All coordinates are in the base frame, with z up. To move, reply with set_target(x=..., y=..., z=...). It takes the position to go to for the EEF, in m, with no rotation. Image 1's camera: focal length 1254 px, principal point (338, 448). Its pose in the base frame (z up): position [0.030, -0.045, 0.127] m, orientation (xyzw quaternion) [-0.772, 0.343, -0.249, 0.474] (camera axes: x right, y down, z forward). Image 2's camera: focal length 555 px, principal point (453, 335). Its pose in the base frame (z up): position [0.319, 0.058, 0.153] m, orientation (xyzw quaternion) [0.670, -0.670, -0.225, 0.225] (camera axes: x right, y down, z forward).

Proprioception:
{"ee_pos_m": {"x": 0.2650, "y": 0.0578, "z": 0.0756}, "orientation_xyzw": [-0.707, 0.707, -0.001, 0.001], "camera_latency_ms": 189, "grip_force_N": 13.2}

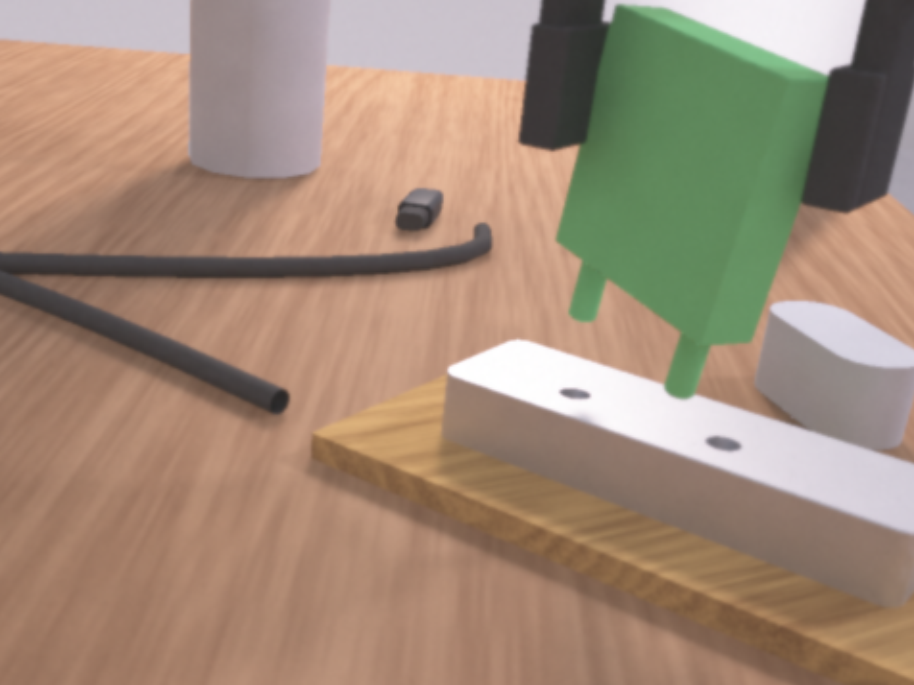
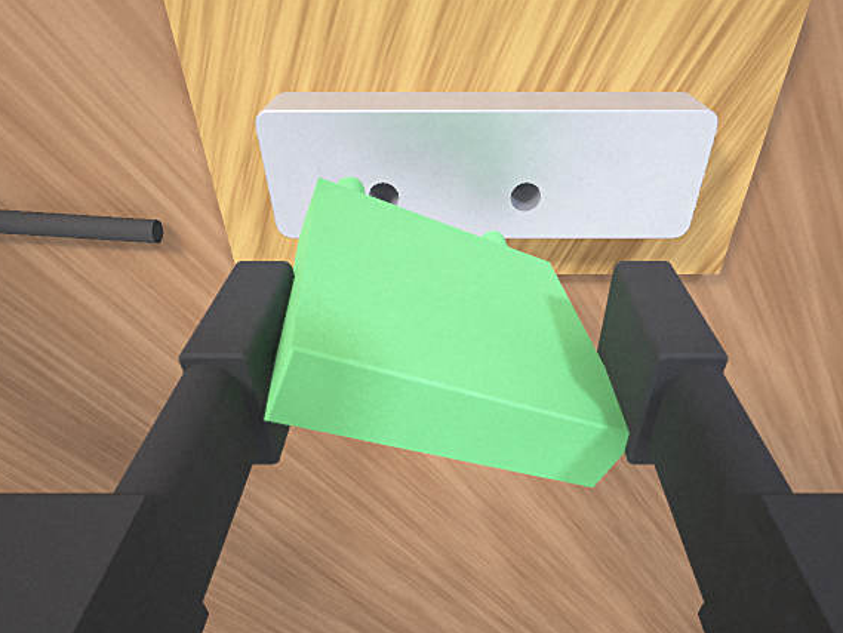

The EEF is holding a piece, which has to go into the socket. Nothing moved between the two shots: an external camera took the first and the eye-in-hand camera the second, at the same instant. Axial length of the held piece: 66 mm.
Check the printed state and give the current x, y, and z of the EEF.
{"x": 0.2650, "y": 0.0578, "z": 0.0756}
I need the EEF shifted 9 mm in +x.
set_target(x=0.2740, y=0.0578, z=0.0756)
